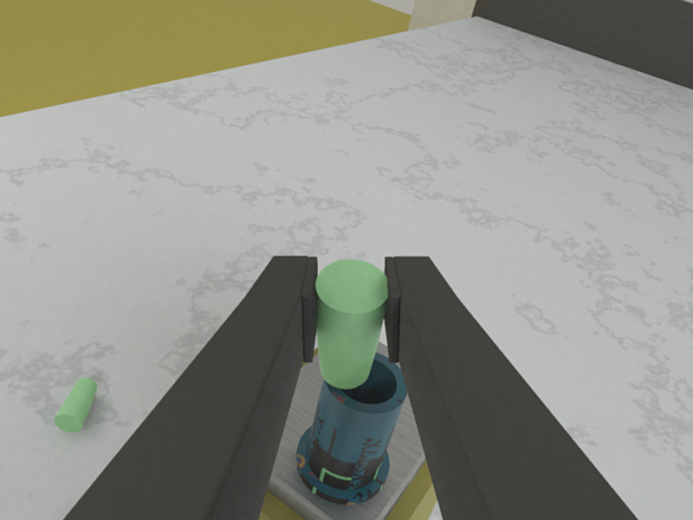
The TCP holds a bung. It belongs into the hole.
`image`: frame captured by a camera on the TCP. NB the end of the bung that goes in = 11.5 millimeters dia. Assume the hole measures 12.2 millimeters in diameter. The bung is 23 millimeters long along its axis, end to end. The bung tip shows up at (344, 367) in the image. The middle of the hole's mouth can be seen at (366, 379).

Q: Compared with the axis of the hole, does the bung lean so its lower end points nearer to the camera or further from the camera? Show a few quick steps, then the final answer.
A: If it were straight, the bung would be seen about 45° from end-on
It's seen about 35° from end-on
Its top leans 45 - 35 = 10° nearer to the camera, so its lower end points further from the camera
Answer: Further

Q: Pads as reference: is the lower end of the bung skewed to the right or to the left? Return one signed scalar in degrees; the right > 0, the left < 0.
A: -4

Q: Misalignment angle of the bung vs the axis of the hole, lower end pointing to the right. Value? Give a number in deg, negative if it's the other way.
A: 5

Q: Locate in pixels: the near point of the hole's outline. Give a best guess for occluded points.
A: (360, 402)

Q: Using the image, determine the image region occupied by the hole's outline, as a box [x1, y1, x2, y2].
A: [335, 357, 396, 404]

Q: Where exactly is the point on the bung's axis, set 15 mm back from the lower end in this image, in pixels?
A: (349, 317)

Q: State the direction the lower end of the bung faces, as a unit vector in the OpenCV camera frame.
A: [-0.06, 0.71, 0.70]

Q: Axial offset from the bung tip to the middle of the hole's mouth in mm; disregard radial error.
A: 1.7 mm

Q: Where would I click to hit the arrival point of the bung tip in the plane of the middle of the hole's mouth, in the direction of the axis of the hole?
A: (343, 373)
